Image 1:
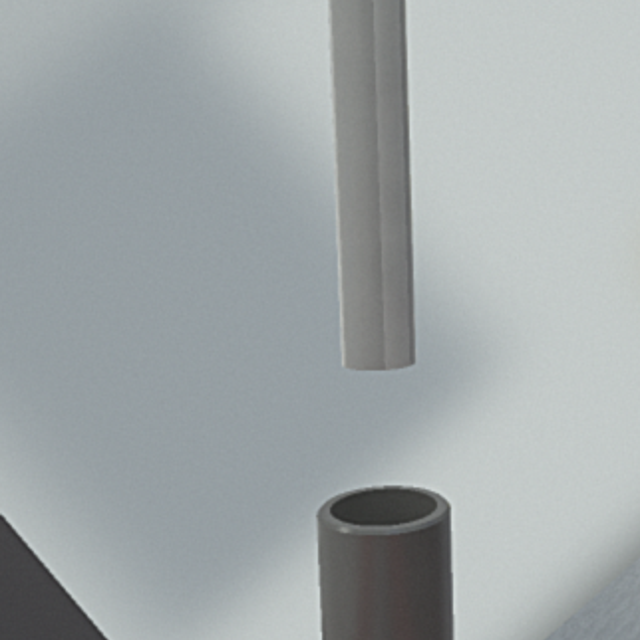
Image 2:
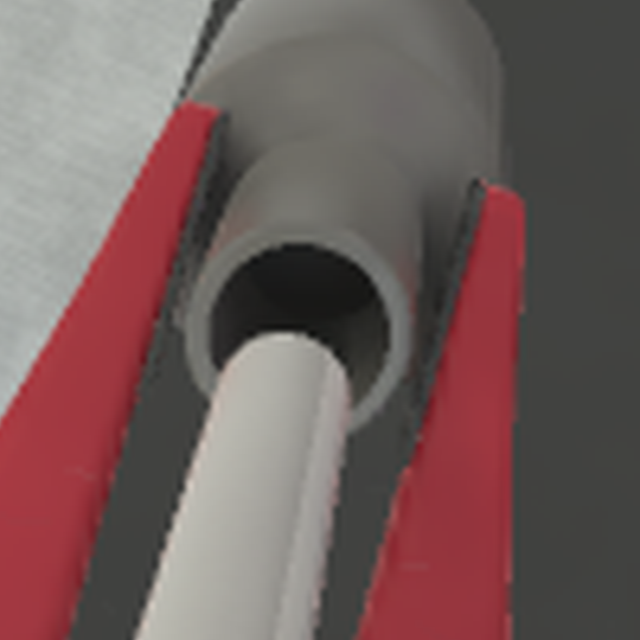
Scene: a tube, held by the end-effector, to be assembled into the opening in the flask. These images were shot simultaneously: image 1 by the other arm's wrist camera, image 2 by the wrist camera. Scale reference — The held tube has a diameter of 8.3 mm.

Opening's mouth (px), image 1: (384, 506)
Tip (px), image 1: (379, 362)
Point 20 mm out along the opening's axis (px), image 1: (378, 334)
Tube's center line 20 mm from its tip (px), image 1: (373, 183)
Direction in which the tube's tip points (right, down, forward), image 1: [0.02, 0.99, 0.14]
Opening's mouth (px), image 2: (298, 334)
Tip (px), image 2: (283, 400)
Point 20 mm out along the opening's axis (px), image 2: (280, 413)
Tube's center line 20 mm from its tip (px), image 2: (261, 493)
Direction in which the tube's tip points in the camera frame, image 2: [-0.01, 0.00, 1.00]
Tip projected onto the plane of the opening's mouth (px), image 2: (298, 334)
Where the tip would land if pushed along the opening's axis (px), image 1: (384, 506)
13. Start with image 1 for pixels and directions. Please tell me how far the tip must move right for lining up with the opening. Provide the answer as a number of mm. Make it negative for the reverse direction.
0.0
